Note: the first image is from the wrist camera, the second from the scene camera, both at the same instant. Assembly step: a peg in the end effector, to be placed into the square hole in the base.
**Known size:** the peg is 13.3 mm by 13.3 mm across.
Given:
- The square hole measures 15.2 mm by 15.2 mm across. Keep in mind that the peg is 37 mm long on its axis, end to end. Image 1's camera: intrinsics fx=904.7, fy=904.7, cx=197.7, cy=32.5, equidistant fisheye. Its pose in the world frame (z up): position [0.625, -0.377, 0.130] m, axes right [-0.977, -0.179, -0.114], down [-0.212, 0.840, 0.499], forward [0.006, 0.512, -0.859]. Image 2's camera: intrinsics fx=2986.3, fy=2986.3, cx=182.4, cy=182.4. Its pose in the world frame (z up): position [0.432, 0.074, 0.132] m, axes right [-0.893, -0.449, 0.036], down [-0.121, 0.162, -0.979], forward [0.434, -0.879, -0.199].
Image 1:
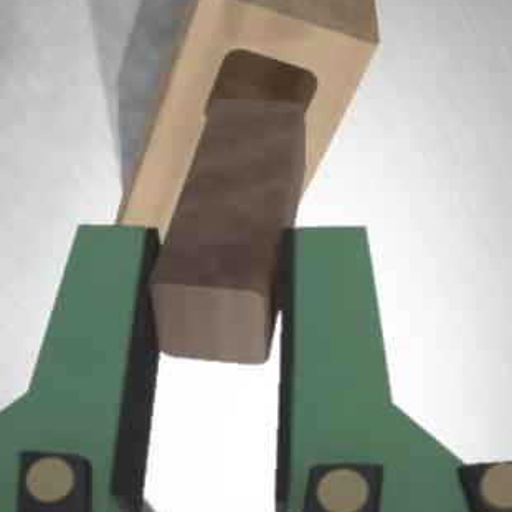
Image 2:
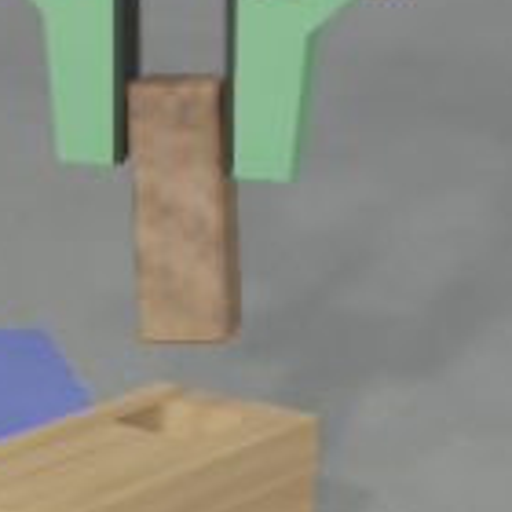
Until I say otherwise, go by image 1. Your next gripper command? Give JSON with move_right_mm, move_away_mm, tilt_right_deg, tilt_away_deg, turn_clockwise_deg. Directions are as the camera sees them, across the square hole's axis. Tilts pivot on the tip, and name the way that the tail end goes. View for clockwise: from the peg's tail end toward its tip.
{"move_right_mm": -0.4, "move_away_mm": 1.7, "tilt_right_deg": 5, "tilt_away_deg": 1, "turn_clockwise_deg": 21}
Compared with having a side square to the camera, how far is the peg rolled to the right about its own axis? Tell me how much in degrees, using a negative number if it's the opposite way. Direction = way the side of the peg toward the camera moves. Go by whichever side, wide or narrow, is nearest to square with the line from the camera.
-14
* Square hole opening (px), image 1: (260, 98)
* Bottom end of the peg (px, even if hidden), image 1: (259, 137)
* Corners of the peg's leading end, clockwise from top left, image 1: (214, 99), (301, 103), (302, 174), (219, 169)
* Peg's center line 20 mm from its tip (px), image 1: (235, 228)
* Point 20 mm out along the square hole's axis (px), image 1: (251, 180)
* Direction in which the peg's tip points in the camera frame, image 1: [0.20, -0.47, 0.86]
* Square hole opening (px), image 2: (181, 419)
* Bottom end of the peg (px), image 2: (190, 334)
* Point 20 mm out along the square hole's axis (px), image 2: (186, 284)
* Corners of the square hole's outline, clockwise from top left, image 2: (107, 421), (166, 399), (253, 418), (196, 441)
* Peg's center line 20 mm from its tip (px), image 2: (184, 196)
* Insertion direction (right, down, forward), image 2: [-0.04, 0.98, 0.20]
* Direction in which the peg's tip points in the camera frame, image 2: [0.04, 0.99, 0.15]
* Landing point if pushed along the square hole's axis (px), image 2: (187, 417)
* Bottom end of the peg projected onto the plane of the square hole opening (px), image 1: (263, 89)
